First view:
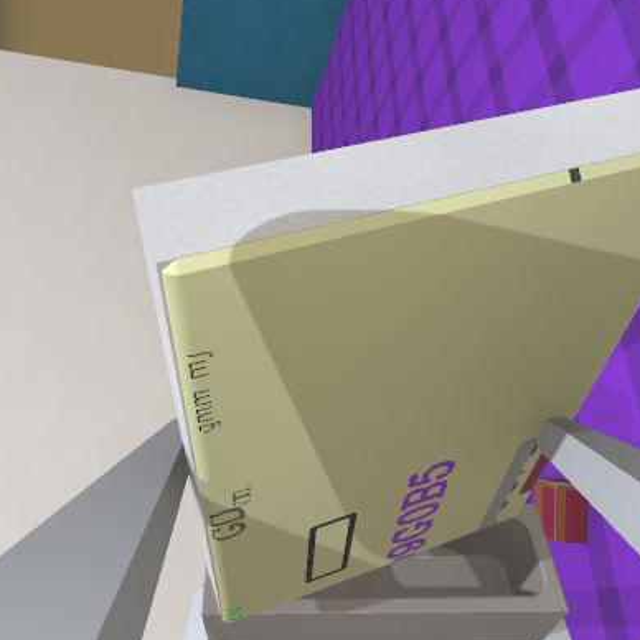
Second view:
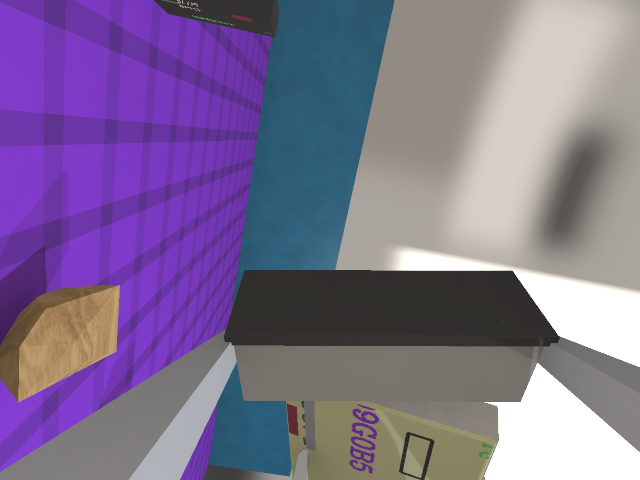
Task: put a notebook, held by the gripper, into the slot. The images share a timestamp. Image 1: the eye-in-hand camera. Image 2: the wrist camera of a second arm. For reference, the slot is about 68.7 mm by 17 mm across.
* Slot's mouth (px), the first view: (378, 554)
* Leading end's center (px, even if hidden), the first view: (367, 537)
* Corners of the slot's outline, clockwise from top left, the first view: (222, 518), (525, 515), (549, 594), (218, 597)
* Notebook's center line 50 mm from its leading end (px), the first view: (400, 393)
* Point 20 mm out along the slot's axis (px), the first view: (390, 512)
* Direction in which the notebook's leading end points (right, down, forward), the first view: [0.00, 0.71, 0.70]
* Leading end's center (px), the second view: (385, 390)
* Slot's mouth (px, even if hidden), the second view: (376, 367)
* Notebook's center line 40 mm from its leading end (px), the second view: (376, 461)
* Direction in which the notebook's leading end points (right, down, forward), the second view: [-0.01, -0.85, -0.53]
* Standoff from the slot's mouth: 10 mm
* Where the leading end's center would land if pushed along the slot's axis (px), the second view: (388, 369)
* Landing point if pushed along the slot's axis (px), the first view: (363, 557)
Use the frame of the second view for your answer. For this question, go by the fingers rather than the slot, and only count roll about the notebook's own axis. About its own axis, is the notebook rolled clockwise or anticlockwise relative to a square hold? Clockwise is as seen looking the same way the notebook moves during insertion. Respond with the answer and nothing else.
Anticlockwise
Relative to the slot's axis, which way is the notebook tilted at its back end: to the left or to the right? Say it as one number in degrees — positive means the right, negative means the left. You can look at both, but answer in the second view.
0
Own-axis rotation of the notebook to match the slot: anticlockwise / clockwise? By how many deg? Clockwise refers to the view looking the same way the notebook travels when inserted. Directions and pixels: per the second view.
Clockwise, 19 deg
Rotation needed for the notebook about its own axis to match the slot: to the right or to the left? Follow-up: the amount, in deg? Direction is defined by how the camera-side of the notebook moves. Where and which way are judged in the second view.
Right, 19 deg
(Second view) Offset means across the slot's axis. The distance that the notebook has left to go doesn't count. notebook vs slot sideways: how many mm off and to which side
4 mm, right
